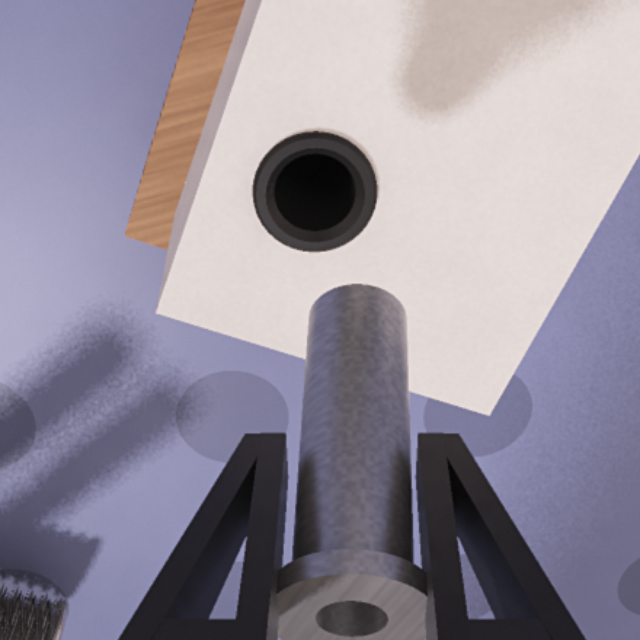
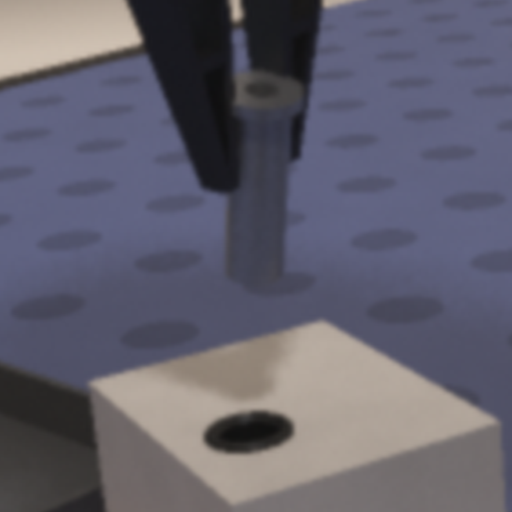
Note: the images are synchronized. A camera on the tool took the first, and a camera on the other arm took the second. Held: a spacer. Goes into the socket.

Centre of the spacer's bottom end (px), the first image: [357, 320]
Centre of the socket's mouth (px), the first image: [315, 196]
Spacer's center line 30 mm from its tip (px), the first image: [352, 598]
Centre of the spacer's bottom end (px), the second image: [254, 270]
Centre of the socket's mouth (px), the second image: [248, 427]
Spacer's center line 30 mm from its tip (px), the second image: [260, 99]
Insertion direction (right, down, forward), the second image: [0.07, 0.96, 0.27]
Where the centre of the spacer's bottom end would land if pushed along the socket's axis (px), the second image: [269, 424]
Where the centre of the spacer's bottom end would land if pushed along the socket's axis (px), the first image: [339, 213]

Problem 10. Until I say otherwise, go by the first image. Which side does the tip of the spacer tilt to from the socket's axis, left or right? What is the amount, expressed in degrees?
Right, 7°

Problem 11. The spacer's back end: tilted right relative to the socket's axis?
No

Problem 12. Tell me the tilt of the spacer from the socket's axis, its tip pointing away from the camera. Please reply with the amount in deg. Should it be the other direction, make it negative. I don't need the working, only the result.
-14

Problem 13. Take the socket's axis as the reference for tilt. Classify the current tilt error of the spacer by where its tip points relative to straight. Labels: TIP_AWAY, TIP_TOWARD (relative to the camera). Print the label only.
TIP_TOWARD

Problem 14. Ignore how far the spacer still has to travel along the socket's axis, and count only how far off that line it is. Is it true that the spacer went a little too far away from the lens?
Yes

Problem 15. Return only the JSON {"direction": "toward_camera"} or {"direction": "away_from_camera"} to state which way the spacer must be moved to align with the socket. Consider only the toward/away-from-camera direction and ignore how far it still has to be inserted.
{"direction": "toward_camera"}

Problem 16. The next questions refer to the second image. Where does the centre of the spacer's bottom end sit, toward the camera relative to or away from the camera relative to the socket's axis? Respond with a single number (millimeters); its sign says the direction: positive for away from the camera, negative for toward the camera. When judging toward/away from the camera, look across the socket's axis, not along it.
0
